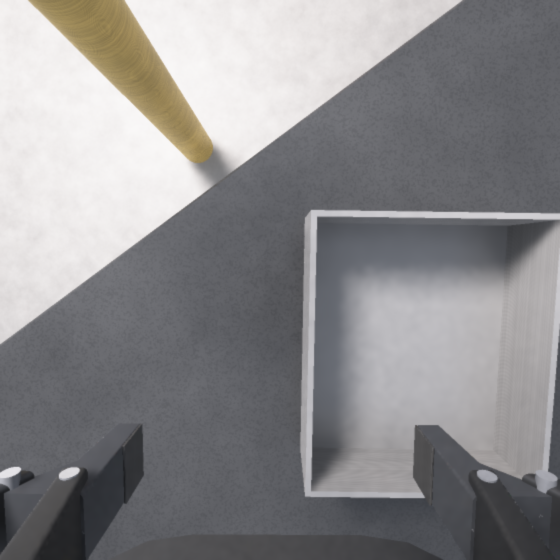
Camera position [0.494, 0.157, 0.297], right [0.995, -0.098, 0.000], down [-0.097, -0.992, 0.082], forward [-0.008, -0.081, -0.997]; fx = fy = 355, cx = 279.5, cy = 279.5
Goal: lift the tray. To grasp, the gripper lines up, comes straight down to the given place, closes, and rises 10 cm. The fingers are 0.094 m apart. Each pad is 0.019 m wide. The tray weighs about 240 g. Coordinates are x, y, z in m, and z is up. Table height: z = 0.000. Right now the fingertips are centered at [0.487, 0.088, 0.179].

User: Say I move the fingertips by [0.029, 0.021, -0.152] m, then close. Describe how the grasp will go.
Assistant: It's held firmly, and lifts cleanly.

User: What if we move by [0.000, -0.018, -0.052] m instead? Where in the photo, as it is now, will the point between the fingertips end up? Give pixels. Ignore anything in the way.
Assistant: [282, 427]

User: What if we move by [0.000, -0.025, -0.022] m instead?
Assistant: [284, 477]

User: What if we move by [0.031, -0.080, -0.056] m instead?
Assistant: [352, 529]
